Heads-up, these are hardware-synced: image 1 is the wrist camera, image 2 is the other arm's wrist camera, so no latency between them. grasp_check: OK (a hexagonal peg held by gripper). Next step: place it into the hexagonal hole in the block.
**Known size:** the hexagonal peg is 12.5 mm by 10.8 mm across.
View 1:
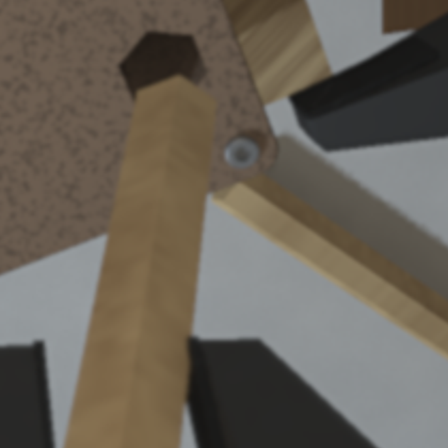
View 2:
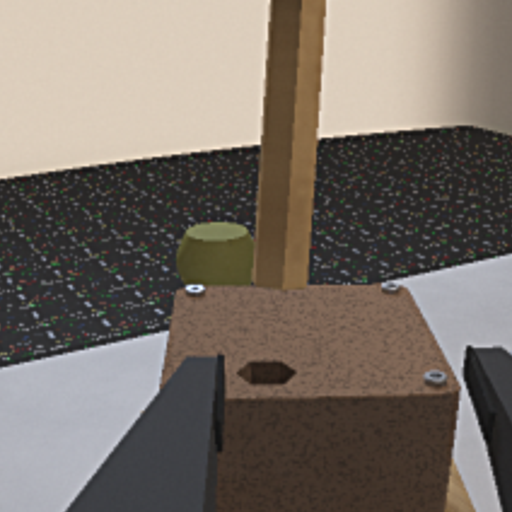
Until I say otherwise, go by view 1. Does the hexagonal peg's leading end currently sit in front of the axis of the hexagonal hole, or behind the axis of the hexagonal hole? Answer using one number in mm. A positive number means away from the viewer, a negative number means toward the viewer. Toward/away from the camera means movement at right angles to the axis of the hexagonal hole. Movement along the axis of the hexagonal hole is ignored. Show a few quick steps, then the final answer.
View 1: tip at [174, 114], hexagonal hole at [163, 69]
View 2: tip at [279, 285], hexagonal hole at [266, 372]
Let g be the gap along the axis, d the offset away from view 1's camera, and s the offset to the right in view 1
s ≈ -0.3 mm
In view 1 it looks 6.4 mm out along the axis: 0.43 g + 0.9 d = 6.4
In view 2 it looks 18.2 mm out along the axis: 0.89 g + 0.02 d - 0.45 s = 18.2
Solving: g = 20.4 mm, d = -2.6 mm
Answer: -2.6
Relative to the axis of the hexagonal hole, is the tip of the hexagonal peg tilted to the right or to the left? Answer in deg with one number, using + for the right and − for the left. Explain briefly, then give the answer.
Tip at [174, 114]
50 mm back along its center line: [143, 313]
If it were straight, that would be at [235, 314]
The difference has a component of 87.3 px to the left
At about 9.2 px/mm, that's 87.3 / 9.2 = 9.5 mm
Its tail end leans asin(9.5 / 50) = 11° that way, so its tip points to the right
Answer: 11
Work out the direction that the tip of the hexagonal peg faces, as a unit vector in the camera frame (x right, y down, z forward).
[0.19, -0.52, 0.83]
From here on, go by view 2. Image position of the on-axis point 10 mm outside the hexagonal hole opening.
[266, 331]
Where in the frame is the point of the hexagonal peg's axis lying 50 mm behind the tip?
[294, 46]
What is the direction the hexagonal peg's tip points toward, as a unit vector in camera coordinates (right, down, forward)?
[-0.06, 0.98, 0.20]
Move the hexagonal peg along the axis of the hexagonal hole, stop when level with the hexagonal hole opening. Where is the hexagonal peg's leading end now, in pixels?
[278, 372]
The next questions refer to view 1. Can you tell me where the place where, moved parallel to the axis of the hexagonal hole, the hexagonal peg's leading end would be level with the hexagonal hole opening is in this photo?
[156, 55]
